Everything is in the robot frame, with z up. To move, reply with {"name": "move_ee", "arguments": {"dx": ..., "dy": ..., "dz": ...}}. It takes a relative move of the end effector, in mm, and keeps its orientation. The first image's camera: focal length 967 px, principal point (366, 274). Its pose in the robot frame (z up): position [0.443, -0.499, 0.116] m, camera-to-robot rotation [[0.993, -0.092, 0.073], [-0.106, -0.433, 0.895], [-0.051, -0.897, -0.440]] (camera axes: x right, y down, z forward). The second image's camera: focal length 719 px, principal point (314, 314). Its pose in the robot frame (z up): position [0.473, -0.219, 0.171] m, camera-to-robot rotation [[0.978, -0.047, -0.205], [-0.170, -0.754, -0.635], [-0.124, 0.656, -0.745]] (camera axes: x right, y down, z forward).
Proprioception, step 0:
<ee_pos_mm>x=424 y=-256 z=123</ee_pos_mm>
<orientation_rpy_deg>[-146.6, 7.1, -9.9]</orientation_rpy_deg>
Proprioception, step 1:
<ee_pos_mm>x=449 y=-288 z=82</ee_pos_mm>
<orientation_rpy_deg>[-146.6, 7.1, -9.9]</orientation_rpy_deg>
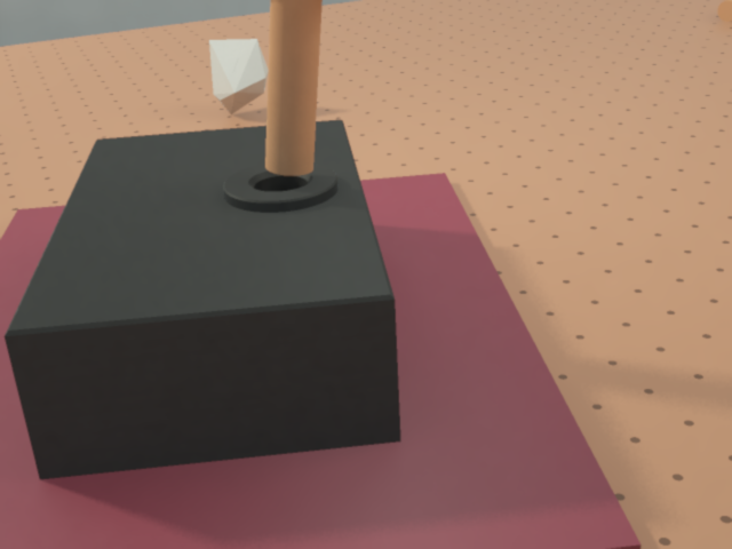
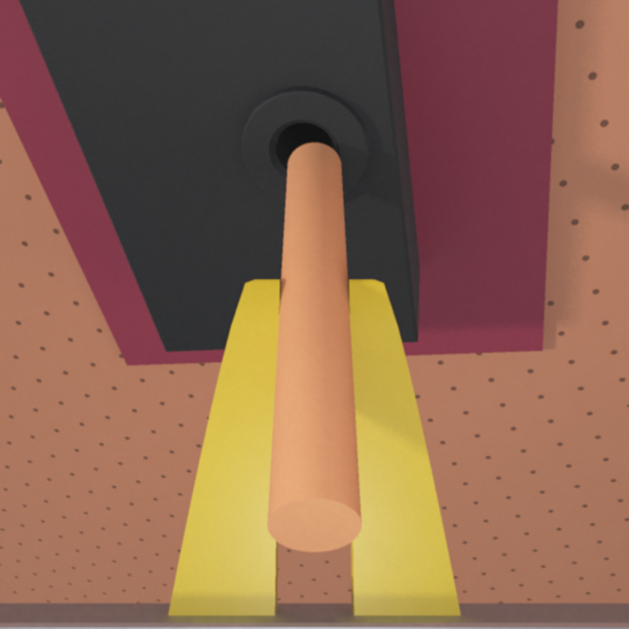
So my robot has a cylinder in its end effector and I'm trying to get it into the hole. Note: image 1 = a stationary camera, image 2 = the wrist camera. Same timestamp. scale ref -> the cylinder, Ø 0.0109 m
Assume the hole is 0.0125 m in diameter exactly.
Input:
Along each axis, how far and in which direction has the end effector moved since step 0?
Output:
x=25 y=-32 z=-41
